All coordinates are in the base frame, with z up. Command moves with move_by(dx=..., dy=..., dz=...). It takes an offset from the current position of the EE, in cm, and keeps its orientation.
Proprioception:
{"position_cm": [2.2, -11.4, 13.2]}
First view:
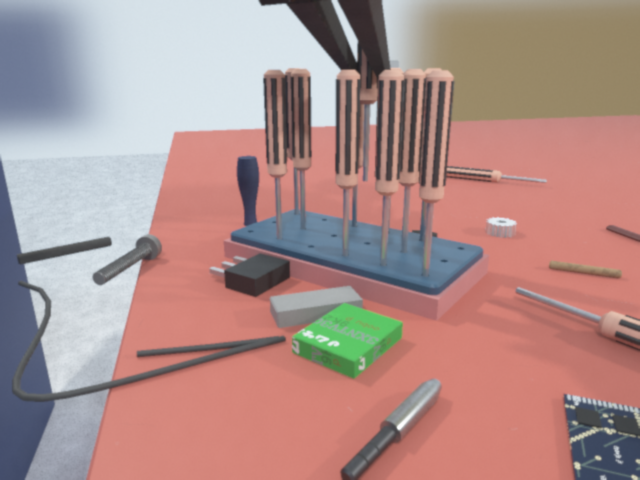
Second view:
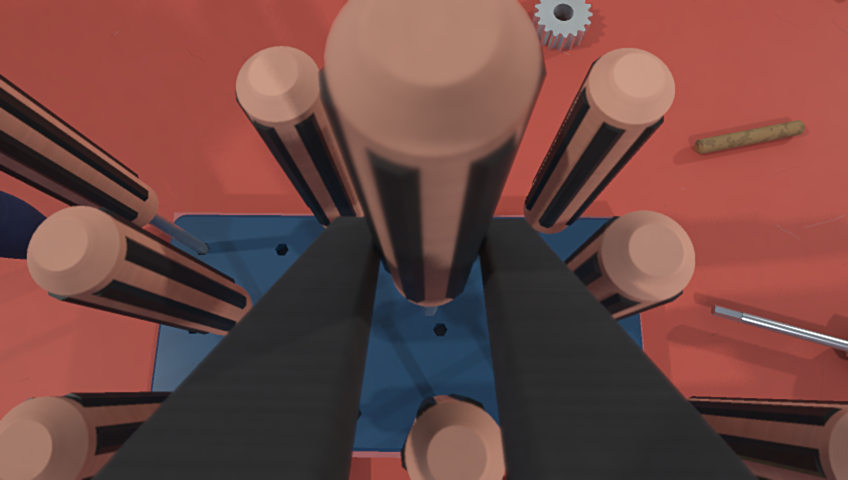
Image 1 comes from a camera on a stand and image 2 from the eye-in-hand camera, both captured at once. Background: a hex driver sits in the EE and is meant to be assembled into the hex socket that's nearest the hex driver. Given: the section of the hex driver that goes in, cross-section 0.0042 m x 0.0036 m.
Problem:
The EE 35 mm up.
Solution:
move_by(dx=0.0, dy=0.0, dz=3.5)
